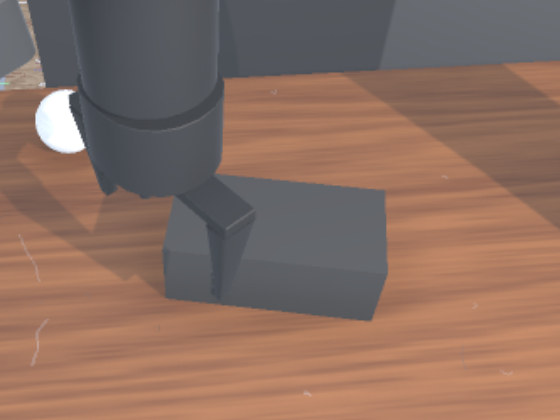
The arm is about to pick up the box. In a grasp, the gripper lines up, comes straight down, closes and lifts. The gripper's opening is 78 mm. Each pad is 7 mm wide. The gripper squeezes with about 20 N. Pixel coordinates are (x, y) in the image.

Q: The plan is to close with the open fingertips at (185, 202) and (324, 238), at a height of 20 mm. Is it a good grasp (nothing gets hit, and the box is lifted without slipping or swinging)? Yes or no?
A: No
